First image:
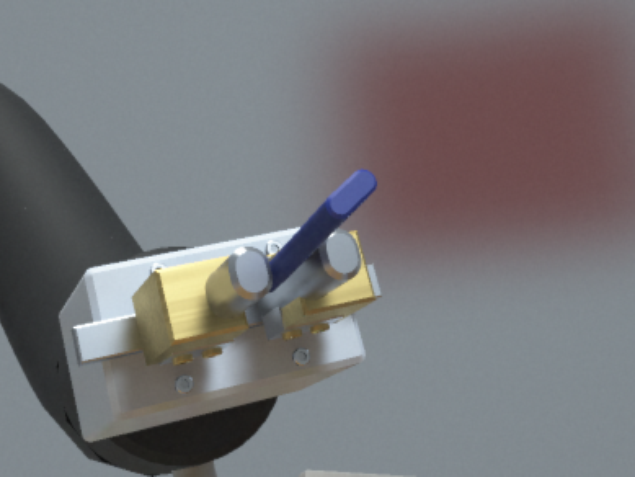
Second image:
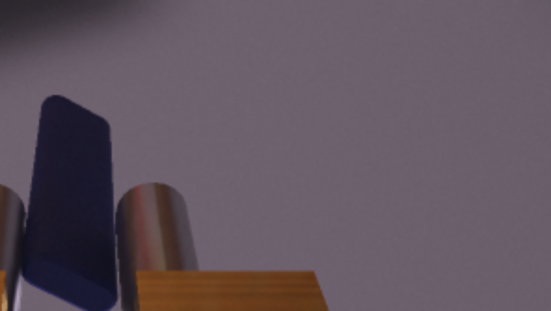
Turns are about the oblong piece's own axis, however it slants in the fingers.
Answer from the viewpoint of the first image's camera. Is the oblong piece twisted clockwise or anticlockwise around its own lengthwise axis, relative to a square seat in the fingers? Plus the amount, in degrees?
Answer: 30° anticlockwise
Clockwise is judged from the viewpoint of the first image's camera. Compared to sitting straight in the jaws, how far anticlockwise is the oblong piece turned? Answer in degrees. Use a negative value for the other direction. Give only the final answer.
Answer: 30
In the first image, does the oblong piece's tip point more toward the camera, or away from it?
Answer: Toward
